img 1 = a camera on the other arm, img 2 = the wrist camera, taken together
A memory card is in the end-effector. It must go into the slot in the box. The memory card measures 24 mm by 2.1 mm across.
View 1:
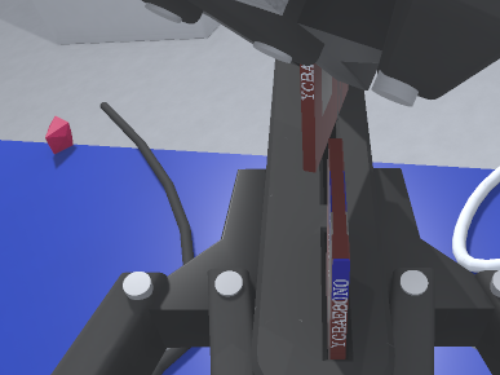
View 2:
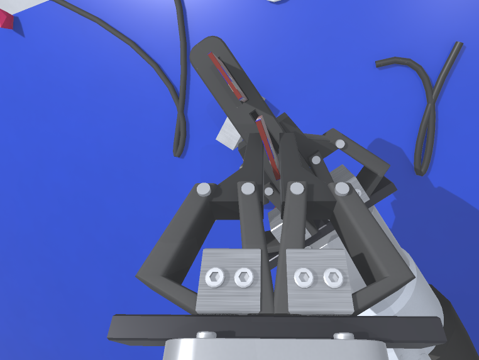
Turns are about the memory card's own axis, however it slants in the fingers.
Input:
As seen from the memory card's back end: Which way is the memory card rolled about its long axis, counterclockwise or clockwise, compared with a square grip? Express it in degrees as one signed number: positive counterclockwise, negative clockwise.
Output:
19
